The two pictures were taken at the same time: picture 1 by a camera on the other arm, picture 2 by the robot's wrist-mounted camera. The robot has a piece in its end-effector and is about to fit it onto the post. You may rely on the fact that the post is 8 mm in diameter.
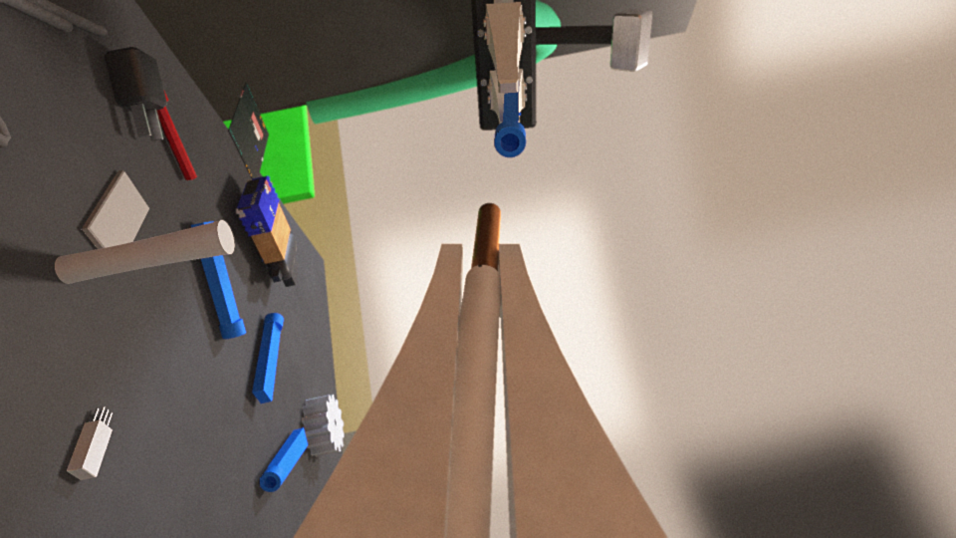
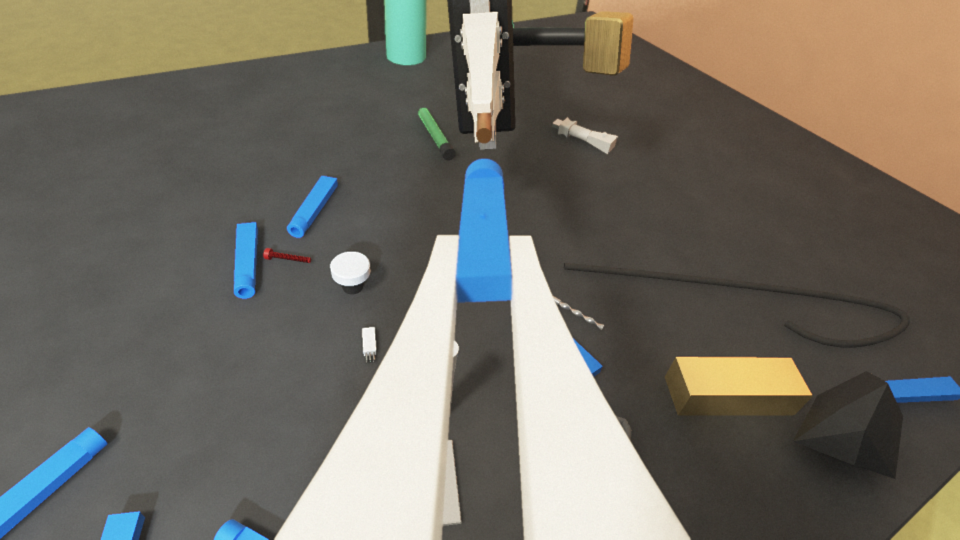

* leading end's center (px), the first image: (509, 142)
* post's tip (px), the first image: (489, 213)
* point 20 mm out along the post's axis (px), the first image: (491, 188)
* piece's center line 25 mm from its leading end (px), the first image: (510, 124)
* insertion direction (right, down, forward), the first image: [-0.06, 0.56, -0.83]
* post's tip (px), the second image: (484, 135)
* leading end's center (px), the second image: (484, 176)
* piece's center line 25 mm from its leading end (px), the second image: (484, 204)
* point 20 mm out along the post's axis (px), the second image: (483, 149)
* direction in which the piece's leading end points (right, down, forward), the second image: [0.00, -0.54, 0.84]
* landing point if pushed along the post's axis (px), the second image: (484, 123)
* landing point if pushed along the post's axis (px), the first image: (507, 211)
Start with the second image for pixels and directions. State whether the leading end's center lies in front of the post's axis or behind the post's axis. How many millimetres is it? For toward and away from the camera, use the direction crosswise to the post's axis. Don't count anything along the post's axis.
6.3 mm in front
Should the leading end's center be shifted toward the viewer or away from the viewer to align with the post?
away
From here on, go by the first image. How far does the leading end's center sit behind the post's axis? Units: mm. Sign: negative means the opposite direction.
-0.9
